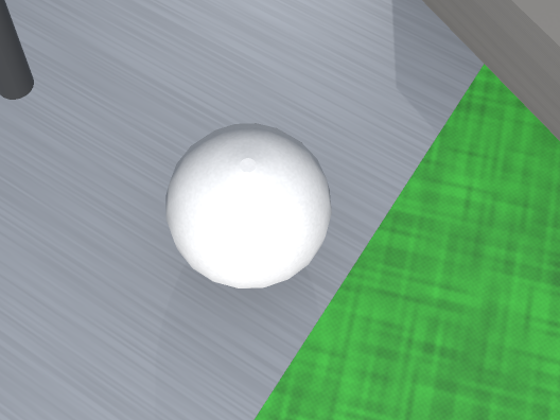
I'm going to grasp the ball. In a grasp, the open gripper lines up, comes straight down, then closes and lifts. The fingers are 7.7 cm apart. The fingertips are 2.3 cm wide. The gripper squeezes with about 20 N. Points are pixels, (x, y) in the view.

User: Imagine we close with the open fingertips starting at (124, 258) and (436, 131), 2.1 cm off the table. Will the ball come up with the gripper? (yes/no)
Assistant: yes
